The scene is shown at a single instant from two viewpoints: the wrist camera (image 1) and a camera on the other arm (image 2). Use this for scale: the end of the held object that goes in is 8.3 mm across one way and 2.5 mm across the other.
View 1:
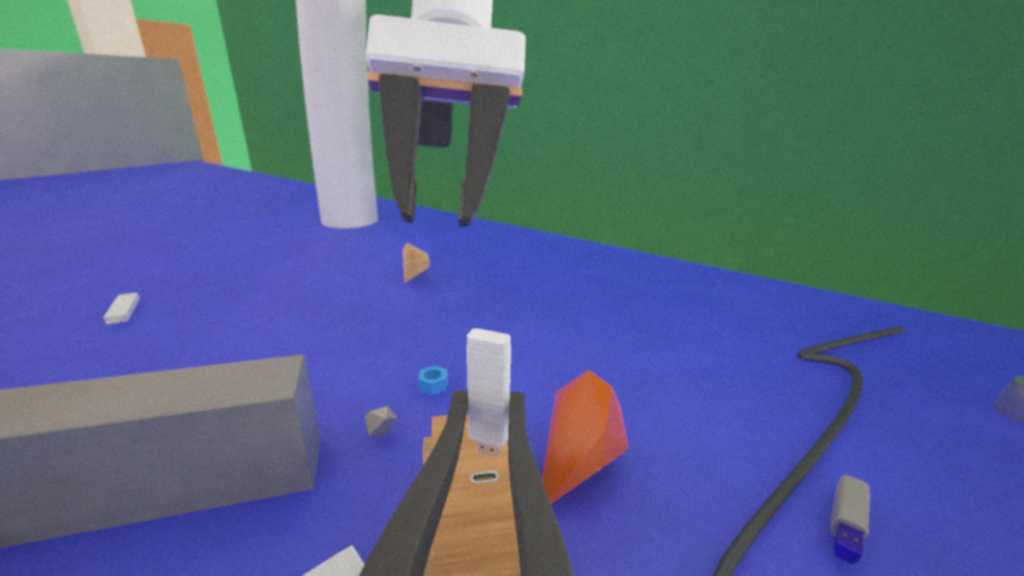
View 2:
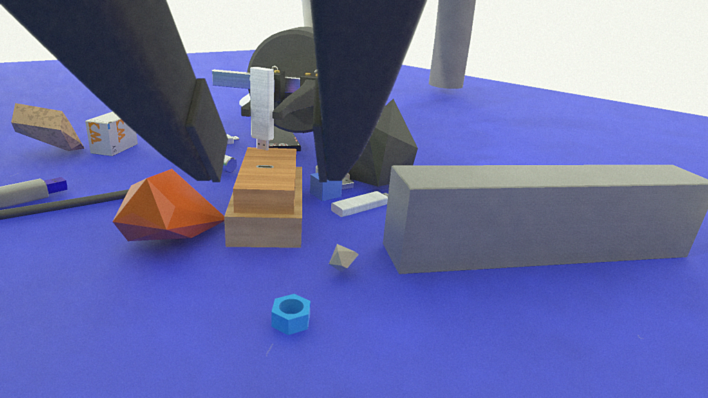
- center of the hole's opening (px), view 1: (484, 476)
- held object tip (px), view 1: (488, 453)
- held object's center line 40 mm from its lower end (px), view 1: (488, 358)
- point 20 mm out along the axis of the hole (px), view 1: (484, 434)
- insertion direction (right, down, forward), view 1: [-0.02, 0.91, 0.41]
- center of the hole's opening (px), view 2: (265, 166)
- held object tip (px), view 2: (262, 149)
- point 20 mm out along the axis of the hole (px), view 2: (264, 135)
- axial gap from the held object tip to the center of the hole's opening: 11.4 mm
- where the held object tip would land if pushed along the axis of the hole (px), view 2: (262, 166)
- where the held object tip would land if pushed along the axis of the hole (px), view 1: (488, 476)
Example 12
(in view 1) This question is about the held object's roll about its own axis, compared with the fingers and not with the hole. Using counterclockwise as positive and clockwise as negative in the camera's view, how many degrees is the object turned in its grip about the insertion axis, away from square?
-18.4°
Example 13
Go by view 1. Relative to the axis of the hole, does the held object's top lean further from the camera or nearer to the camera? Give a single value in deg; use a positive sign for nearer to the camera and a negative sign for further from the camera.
0.0
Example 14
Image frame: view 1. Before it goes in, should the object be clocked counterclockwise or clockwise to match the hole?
counterclockwise
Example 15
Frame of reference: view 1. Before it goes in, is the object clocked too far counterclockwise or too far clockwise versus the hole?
clockwise
